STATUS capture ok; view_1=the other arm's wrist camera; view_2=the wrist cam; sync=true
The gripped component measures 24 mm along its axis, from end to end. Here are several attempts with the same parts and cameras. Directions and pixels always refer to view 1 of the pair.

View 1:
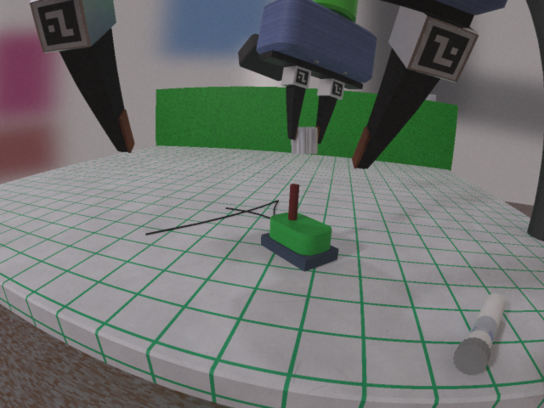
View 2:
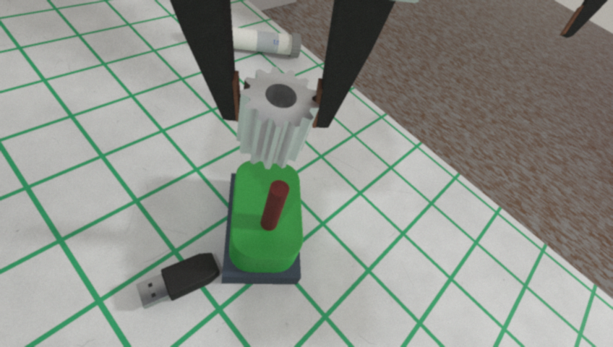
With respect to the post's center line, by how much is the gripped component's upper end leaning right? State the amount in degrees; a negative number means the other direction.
-4
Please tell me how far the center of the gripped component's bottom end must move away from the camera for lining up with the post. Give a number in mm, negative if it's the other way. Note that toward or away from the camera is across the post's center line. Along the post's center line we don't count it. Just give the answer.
-5
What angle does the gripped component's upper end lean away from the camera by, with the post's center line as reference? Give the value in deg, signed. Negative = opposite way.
5
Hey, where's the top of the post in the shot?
(294, 184)
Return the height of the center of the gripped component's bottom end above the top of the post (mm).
29 mm

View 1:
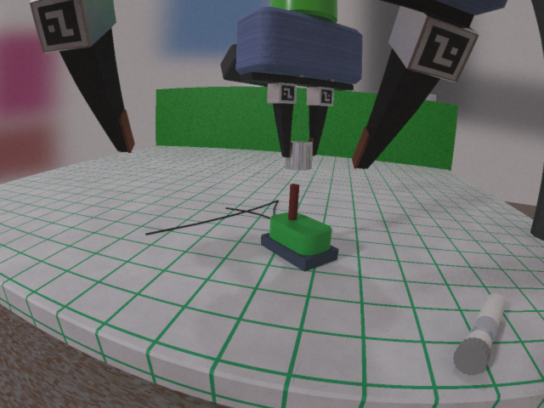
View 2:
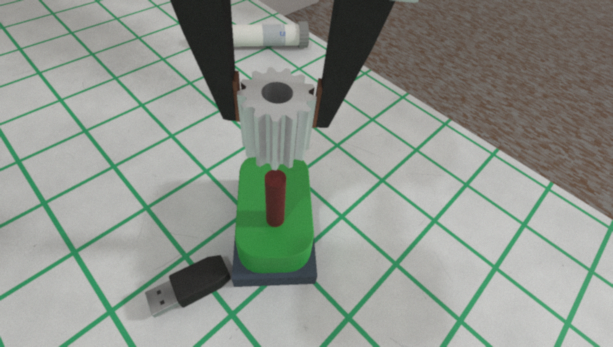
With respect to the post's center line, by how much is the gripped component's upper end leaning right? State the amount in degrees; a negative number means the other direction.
-2
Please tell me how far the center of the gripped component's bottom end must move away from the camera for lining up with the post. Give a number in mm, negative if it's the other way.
3
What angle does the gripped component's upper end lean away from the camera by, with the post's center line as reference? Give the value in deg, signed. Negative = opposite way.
1
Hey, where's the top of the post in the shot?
(294, 184)
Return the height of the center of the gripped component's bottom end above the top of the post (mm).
16 mm

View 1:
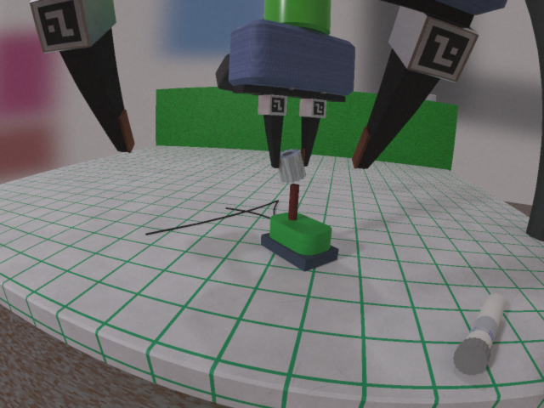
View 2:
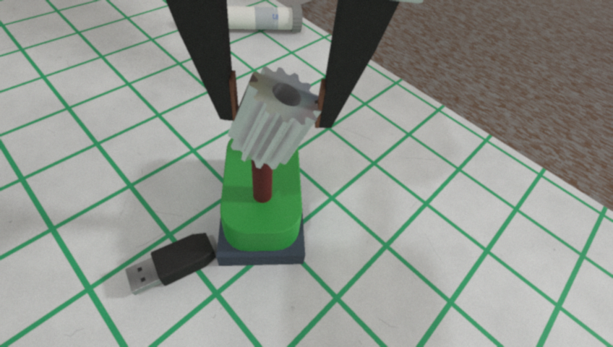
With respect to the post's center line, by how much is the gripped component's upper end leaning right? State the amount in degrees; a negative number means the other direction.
-16
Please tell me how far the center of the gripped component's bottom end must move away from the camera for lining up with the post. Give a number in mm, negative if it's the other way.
-2
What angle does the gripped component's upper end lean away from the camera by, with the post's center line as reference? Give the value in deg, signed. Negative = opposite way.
-12
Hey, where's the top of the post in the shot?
(294, 184)
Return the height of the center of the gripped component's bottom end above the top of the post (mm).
6 mm

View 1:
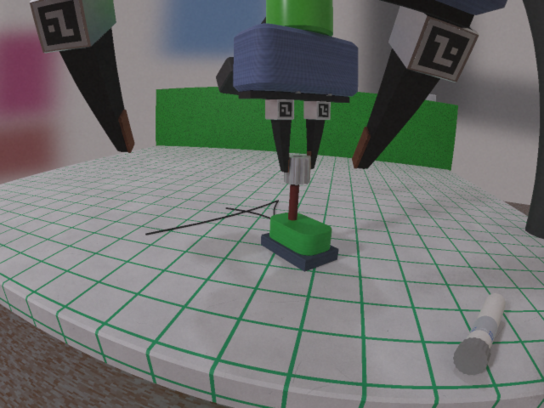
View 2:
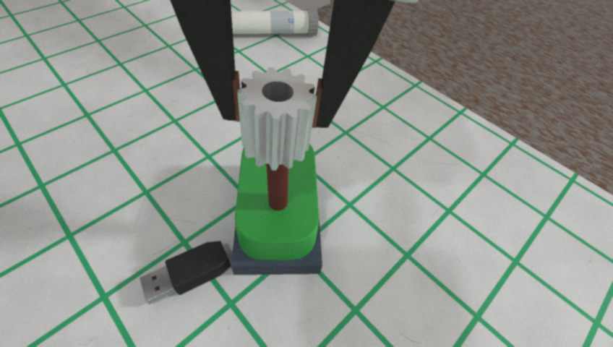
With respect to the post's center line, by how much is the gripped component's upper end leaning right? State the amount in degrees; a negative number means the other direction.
-2
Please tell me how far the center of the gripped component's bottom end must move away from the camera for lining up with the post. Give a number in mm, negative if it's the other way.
1
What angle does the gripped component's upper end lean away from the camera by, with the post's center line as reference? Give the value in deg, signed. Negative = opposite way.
-1
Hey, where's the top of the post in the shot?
(294, 184)
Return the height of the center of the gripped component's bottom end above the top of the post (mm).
3 mm
